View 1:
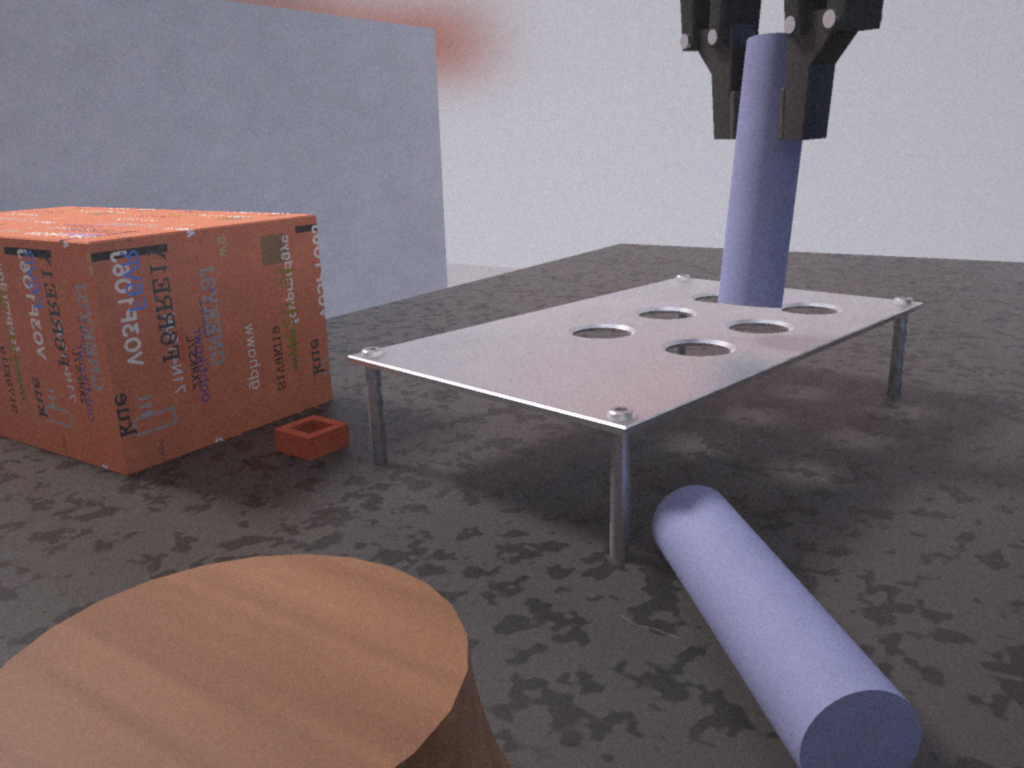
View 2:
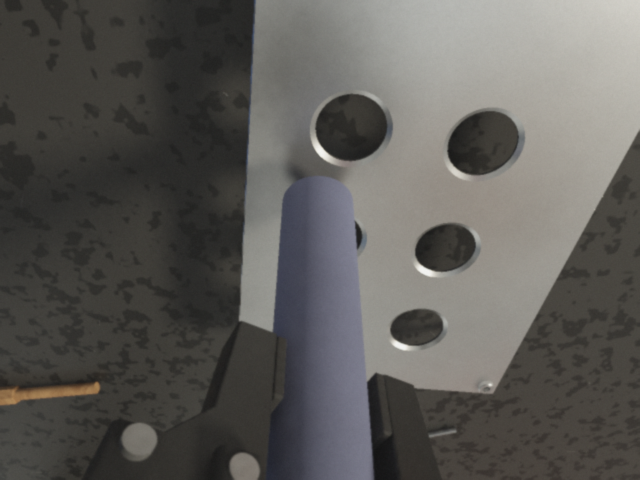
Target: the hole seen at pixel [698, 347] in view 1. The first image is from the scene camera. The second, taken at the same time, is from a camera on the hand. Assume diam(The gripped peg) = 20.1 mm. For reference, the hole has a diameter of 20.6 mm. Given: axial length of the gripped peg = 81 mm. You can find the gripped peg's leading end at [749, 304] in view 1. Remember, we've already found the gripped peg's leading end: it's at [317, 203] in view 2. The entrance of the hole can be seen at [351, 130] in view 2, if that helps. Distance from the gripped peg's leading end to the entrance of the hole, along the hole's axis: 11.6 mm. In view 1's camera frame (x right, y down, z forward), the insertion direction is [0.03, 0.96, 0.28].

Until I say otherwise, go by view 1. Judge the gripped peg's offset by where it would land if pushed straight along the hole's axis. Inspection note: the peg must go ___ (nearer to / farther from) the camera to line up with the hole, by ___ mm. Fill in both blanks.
Nearer to, 12.0 mm
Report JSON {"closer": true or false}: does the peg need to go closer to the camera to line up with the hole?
{"closer": true}
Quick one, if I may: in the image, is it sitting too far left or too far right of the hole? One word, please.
right
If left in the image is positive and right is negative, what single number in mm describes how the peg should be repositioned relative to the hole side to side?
+15.5 mm
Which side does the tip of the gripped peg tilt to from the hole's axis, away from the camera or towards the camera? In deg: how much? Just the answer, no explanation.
towards, 8.2°
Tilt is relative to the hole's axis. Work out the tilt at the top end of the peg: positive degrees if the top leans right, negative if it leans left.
+4.0°
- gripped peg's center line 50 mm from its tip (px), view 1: [768, 145]
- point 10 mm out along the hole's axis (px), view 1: [699, 316]
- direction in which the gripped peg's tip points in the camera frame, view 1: [-0.07, 0.98, 0.16]
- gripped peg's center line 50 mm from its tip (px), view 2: [317, 359]
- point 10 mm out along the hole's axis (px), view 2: [353, 146]
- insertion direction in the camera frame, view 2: [-0.01, -0.60, 0.80]
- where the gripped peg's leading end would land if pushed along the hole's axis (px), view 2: [317, 183]
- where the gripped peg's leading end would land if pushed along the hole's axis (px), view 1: [747, 339]
